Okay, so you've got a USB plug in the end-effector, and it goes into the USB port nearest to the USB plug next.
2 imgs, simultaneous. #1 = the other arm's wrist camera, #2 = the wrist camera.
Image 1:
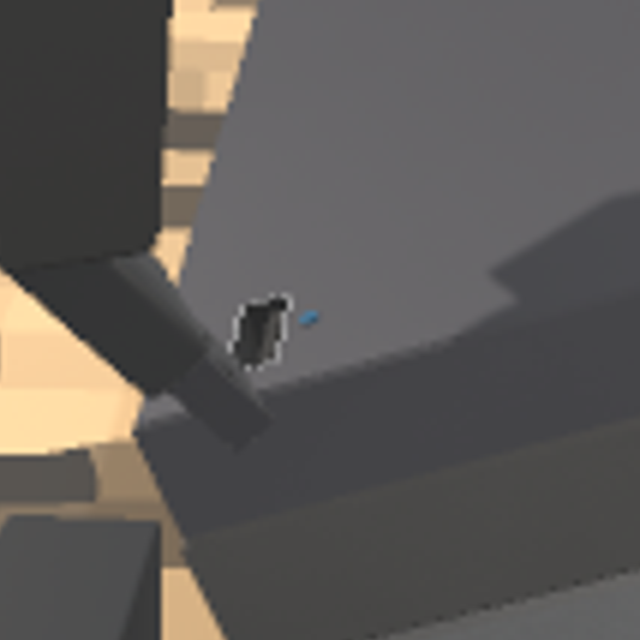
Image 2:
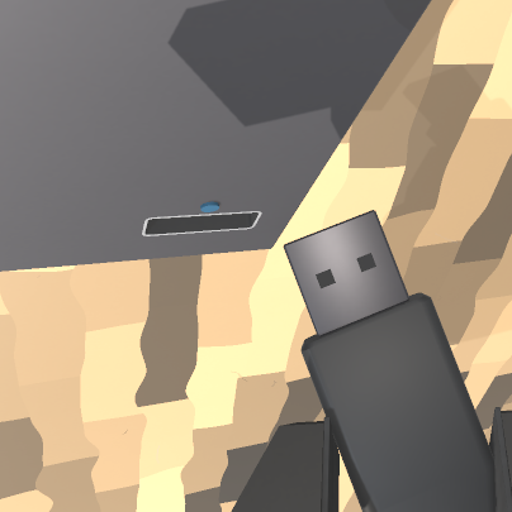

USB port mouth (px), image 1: (259, 333)
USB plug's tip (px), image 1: (236, 404)
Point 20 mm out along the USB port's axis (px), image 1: (182, 161)
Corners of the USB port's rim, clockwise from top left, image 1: (242, 307), (289, 294), (275, 361), (226, 374)
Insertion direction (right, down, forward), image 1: [0.30, 0.85, 0.43]
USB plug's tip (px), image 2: (329, 227)
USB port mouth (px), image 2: (202, 223)
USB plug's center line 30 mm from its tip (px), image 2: (417, 454)
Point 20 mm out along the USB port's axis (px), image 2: (224, 396)
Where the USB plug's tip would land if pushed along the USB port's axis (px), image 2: (326, 214)
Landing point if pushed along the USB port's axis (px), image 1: (243, 419)
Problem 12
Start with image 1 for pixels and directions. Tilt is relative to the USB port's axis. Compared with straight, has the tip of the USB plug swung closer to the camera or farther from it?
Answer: farther
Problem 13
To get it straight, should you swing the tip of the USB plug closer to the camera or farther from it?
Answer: closer
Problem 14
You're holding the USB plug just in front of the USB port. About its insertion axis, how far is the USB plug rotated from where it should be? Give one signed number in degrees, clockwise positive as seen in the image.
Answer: -21°
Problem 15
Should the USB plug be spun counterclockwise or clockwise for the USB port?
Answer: Clockwise
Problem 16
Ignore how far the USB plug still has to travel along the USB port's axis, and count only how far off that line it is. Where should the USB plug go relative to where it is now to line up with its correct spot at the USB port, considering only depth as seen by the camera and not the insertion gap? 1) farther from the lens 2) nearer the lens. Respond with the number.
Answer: 1
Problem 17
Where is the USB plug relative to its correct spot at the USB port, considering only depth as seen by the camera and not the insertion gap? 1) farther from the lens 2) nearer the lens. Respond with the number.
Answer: 2
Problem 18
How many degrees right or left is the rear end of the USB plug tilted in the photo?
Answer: 18° left.
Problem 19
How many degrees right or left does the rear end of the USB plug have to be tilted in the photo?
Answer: 18° right.
